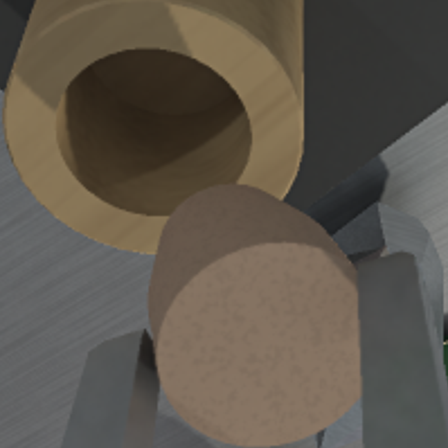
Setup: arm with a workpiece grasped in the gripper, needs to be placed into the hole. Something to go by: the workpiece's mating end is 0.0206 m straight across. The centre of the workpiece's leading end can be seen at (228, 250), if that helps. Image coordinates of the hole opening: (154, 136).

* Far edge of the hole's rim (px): (147, 215)
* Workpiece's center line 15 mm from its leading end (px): (255, 310)
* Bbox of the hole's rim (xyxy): [55, 48, 251, 216]
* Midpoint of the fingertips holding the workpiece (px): (257, 311)
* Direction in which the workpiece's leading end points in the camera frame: [-0.27, -0.44, 0.85]
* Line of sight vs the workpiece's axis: 26 deg
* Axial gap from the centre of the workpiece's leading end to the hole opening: 9.9 mm
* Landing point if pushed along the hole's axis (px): (232, 199)
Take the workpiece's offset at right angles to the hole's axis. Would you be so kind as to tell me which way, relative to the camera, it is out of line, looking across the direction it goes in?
Away from the camera
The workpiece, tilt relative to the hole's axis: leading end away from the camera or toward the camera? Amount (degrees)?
13 deg away
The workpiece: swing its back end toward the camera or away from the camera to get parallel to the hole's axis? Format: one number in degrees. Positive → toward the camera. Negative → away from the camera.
-13
